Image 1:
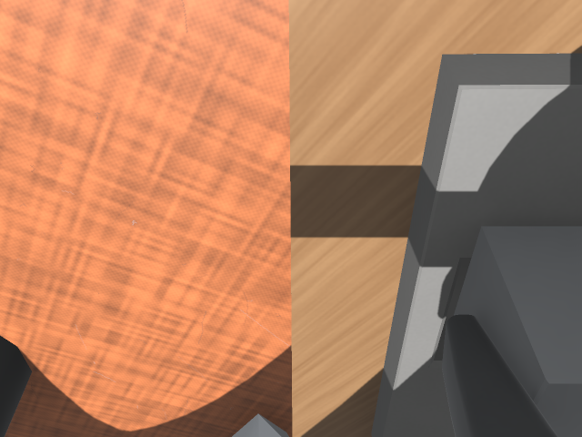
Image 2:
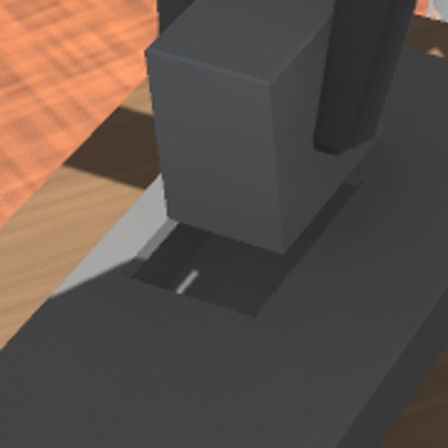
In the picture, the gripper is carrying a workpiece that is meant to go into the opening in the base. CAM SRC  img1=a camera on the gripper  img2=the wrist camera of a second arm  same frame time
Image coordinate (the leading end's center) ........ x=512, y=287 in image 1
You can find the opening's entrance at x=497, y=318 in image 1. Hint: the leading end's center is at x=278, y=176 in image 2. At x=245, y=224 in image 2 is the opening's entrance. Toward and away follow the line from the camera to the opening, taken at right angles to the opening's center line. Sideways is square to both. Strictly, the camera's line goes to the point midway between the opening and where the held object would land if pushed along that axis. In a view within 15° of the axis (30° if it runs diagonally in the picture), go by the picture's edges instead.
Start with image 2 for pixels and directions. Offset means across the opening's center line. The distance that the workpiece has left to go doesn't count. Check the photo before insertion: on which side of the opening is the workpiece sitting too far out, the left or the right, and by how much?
The right, 5 mm

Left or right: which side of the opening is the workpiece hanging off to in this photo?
right

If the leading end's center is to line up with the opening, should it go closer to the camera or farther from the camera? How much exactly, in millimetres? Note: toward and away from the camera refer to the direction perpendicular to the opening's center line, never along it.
closer, 9 mm

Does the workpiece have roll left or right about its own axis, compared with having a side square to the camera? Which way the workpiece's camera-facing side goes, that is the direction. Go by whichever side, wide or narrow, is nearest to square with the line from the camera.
left

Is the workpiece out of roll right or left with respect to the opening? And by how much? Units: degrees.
0 degrees
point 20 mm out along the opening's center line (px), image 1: x=531, y=408
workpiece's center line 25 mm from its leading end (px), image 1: x=565, y=410
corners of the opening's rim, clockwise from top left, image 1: x=464, y=262, x=574, y=261, x=524, y=364, x=434, y=364
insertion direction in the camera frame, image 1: [0.00, -0.65, 0.76]
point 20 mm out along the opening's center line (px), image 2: x=234, y=114
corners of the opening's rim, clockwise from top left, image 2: x=239, y=146, x=356, y=180, x=252, y=311, x=129, y=271
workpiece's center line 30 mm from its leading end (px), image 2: x=263, y=5
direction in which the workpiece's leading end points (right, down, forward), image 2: [0.01, 0.69, 0.72]
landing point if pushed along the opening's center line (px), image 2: x=278, y=183
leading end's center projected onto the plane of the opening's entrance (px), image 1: x=510, y=282
